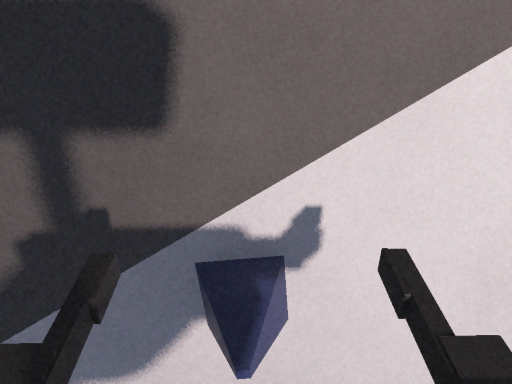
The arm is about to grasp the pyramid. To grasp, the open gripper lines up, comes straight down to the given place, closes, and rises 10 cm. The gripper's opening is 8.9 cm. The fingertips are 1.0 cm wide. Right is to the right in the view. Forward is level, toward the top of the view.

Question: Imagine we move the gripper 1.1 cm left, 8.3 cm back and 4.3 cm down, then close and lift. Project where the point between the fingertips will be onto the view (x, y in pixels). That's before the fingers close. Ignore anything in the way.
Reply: (230, 330)

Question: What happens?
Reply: It's held firmly, and lifts cleanly.

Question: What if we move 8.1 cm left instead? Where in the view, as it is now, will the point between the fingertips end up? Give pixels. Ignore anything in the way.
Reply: (11, 263)

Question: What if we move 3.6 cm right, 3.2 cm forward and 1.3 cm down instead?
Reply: (357, 158)
